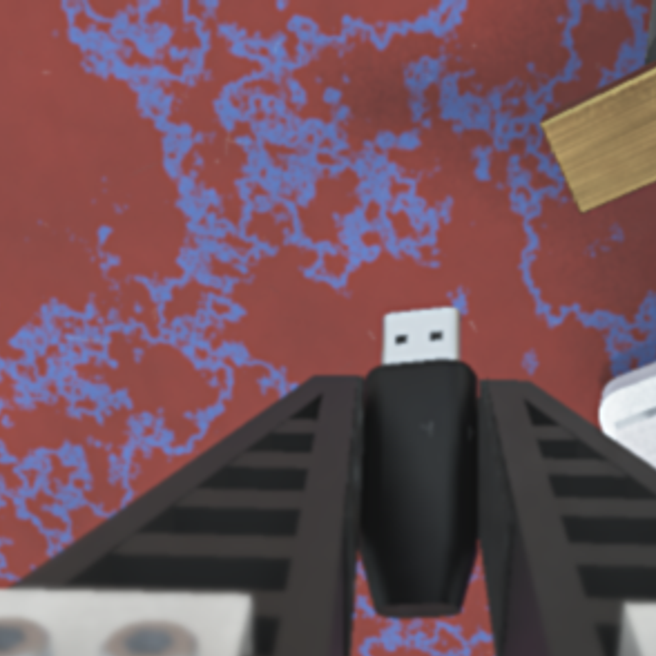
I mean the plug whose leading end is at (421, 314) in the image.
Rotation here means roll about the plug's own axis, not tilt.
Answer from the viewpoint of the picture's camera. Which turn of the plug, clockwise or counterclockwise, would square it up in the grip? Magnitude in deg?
Clockwise, 15°
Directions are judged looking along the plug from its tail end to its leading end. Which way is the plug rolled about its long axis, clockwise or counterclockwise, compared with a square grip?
Counterclockwise
